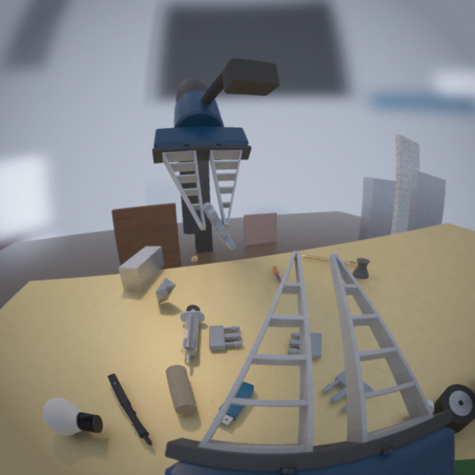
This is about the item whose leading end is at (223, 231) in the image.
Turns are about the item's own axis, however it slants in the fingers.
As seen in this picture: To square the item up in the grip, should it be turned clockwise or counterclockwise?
Clockwise
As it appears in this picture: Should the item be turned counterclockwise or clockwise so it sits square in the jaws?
Clockwise
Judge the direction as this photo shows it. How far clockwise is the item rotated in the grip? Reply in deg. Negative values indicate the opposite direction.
-27
